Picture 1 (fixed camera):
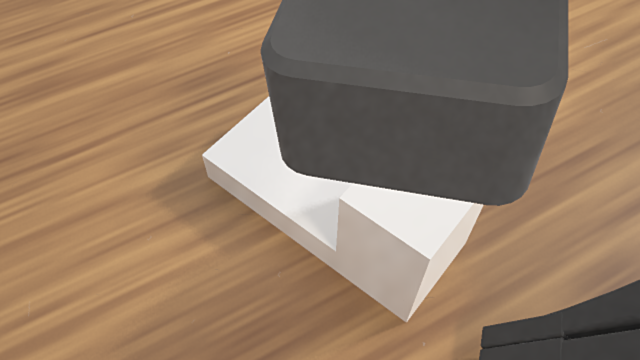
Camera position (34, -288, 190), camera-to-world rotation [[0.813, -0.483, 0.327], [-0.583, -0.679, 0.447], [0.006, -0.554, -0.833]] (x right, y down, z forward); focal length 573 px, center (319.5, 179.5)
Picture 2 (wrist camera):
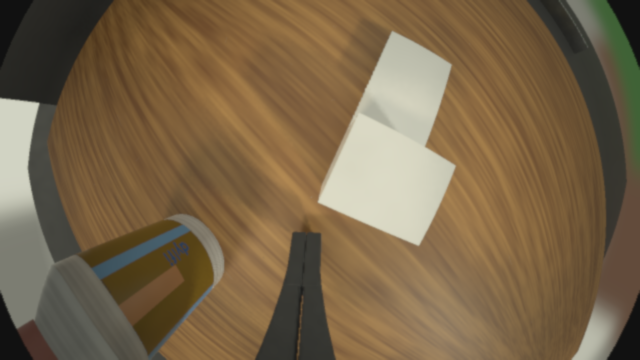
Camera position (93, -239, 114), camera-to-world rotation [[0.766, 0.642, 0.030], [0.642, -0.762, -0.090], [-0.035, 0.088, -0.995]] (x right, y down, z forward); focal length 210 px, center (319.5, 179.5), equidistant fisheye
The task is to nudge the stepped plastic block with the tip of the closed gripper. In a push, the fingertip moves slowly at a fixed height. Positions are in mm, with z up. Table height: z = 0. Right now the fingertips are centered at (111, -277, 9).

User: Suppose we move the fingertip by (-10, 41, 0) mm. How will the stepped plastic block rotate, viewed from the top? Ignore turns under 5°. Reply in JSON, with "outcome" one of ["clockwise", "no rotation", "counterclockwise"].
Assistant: {"outcome": "clockwise"}
